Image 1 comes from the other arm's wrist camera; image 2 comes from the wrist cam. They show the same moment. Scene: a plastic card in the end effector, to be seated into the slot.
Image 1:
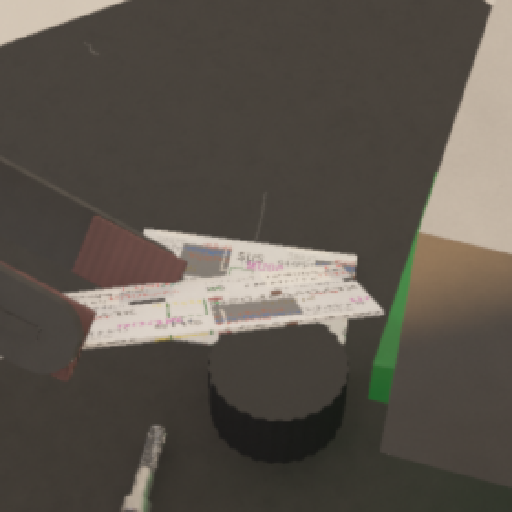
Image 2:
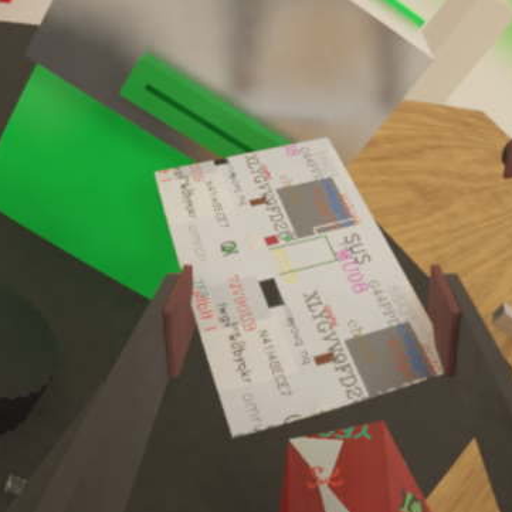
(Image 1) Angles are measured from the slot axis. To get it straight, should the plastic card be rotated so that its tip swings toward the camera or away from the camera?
Toward the camera

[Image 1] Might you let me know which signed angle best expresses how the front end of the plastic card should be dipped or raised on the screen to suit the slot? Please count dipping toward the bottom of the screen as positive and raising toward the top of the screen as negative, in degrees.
+20°

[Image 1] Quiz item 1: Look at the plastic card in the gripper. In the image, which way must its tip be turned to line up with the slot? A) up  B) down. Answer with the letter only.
B

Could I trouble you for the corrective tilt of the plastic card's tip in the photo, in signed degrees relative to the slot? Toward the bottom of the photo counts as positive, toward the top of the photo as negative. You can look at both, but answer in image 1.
+20°

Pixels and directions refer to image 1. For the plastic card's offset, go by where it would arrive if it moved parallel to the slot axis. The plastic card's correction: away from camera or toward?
Away from the camera.

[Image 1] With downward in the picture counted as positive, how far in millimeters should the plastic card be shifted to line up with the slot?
-4.4 mm

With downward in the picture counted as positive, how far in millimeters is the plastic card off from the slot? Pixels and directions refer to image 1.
+4.4 mm

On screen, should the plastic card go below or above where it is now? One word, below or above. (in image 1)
above
